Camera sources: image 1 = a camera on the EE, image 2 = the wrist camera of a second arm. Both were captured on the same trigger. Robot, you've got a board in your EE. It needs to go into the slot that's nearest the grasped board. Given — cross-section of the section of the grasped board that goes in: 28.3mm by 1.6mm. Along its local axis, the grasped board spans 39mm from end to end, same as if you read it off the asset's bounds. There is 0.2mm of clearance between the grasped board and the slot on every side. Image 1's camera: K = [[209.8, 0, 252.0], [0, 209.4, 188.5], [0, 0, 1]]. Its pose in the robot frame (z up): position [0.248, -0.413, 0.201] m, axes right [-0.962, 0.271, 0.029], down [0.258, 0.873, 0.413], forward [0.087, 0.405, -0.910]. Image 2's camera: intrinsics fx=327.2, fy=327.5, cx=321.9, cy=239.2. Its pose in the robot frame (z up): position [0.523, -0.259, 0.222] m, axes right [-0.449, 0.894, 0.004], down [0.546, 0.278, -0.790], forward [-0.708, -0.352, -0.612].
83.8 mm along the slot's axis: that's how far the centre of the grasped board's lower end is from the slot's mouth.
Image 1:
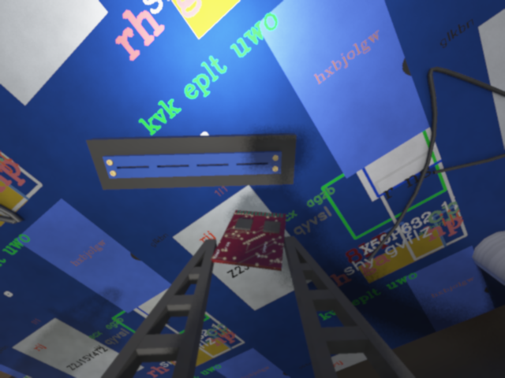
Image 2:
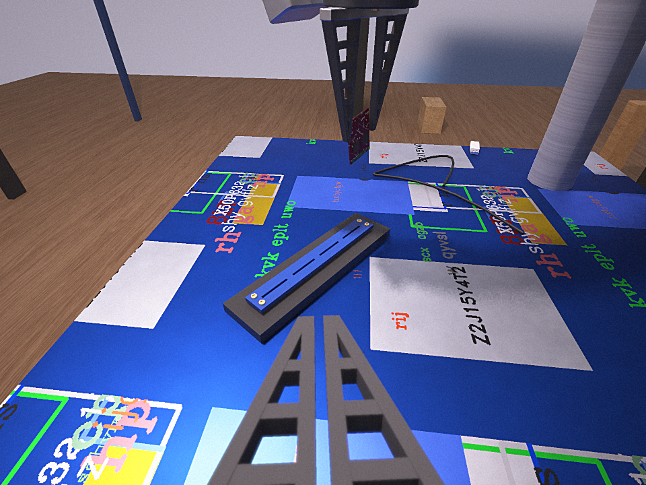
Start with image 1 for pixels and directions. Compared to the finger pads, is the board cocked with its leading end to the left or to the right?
right
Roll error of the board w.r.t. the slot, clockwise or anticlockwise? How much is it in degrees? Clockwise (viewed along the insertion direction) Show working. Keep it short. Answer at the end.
Across its leading end, its midline runs from [235, 210] to [286, 215]
Matched to the slot, that would run from [235, 210] to [286, 215]
So it's rolled about 0°
So: 0°
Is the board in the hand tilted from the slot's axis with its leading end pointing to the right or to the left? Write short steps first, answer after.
Leading end at [260, 212]
30 mm back along its center line: [249, 249]
If it were straight, that would be at [264, 249]
The difference has a component of 15.0 px to the left
At about 2.33 px/mm, that's 15.0 / 2.33 = 6.4 mm
Its back end leans asin(6.4 / 30) = 12° that way, so its leading end points to the right
So: right
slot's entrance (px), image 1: [252, 164]
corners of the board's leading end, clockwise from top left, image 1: [235, 209], [286, 213], [286, 216], [235, 212]
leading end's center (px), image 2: [360, 156]
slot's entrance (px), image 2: [351, 231]
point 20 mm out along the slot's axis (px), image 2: [352, 216]
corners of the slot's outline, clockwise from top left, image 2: [342, 237], [358, 225], [360, 226], [343, 238]
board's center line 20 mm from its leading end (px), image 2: [358, 136]
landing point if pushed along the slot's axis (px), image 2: [354, 231]
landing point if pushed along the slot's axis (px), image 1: [254, 165]
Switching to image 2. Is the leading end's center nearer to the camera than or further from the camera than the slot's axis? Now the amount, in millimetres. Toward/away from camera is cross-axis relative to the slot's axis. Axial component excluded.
further, 0.9 mm
